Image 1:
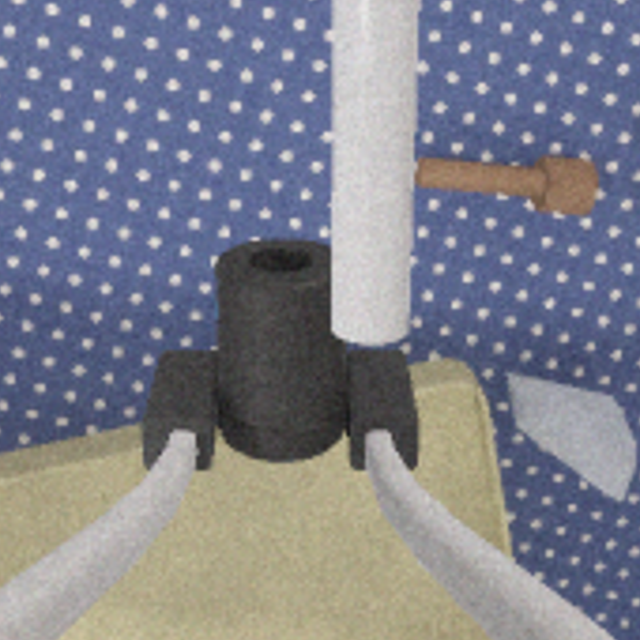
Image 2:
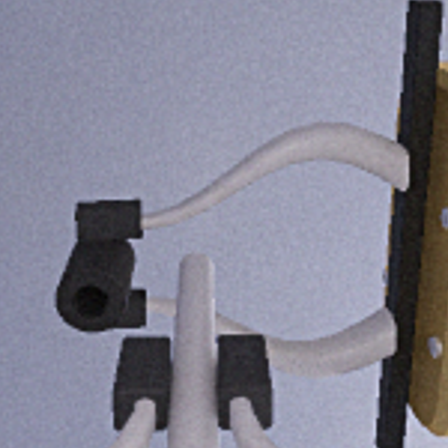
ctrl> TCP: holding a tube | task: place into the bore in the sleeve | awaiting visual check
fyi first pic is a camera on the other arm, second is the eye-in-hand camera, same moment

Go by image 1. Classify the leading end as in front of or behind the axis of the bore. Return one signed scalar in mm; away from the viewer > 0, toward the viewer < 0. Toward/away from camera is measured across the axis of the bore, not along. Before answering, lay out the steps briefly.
Image 1: leading end at (369, 327), bore at (281, 259)
Image 2: leading end at (195, 268), bore at (90, 302)
Let g be the gap along the axis, d the offset away from image 1's camera, and s the offset to the right in image 1
s ≈ 9.8 mm
In image 1 it looks -6.7 mm out along the axis: 0.93 g + 0.36 d - 0.02 s = -6.7
In image 2 it looks 20.3 mm across the axis (right is positive): -0.96 d - 0.29 s = 20.3
Solving: g = 2.3 mm, d = -24.1 mm
Final answer: -24.1

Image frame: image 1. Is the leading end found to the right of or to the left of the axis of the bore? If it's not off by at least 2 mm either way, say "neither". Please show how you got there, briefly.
Leading end at (369, 327), bore at (281, 259)
Gap along the axis ≈ 2.3 mm
Pushed straight in, it lands at (369, 348)
Its miss has a component of 87.2 px to the right
Scale that way ≈ 8.85 px/mm
Offset = 87.2 / 8.85 = 9.9 mm
Final answer: Right

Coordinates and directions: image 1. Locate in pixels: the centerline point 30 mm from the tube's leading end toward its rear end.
(375, 25)

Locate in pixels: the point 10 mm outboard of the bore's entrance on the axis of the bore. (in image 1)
(281, 183)

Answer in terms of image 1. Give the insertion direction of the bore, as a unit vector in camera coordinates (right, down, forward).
[0.00, 0.97, 0.25]

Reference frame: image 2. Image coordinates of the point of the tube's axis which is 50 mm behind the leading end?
(193, 406)

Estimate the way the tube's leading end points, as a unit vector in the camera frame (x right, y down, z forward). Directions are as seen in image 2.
[-0.01, -0.33, 0.95]

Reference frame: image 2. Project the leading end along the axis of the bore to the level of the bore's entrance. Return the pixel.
(196, 263)

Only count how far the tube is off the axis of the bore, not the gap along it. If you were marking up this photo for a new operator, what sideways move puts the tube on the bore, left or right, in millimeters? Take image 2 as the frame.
Left, 22.2 mm

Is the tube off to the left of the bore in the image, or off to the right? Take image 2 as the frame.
It's off to the right.
